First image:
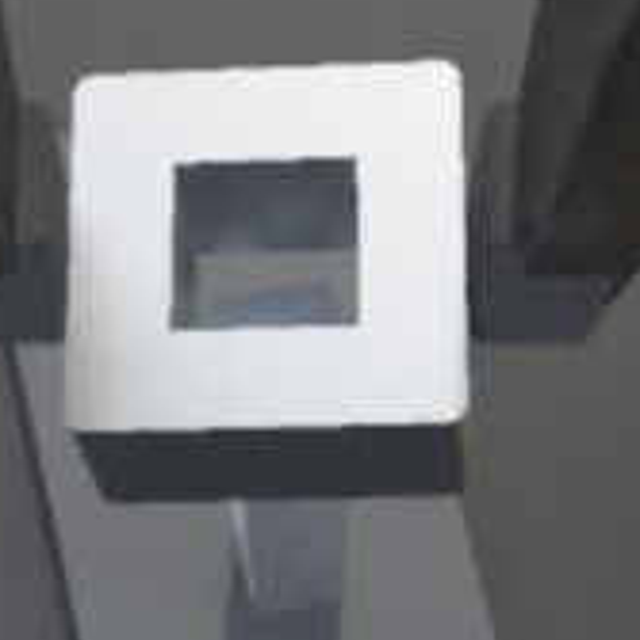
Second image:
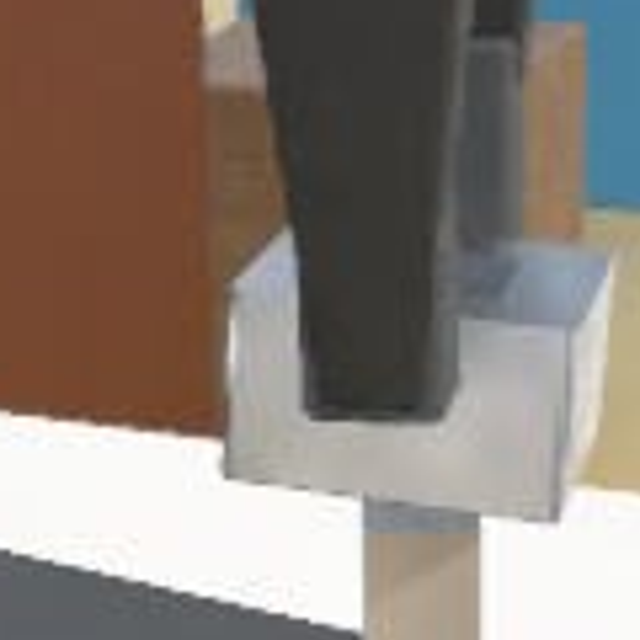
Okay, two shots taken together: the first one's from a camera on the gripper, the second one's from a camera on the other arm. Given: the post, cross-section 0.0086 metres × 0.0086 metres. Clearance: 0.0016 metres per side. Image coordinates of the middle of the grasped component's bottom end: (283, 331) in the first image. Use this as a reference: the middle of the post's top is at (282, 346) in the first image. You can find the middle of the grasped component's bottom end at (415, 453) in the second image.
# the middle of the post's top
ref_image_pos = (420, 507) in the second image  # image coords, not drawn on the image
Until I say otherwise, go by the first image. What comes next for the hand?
Swing the grasped component's back end 4.1 degrees to the right and 4.6 degrees toward the viewer, pivoting on its lower end. Twist it 13.4 degrees anticlockwise, as seen from its back end. Then slide it straight on.
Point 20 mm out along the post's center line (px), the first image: (279, 244)
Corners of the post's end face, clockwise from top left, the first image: (208, 303), (327, 276), (357, 389), (236, 417)
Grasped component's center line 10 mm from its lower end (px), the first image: (270, 269)
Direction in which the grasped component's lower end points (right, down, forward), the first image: [0.09, 0.35, 0.93]
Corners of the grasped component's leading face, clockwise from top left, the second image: (288, 387), (598, 428), (559, 528), (215, 480)
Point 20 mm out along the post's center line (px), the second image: (418, 250)
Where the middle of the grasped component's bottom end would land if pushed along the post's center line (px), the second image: (415, 507)
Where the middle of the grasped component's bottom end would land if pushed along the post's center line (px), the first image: (284, 351)

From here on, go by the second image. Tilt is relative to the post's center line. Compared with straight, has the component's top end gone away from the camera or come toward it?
Away

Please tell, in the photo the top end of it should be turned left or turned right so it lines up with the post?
left
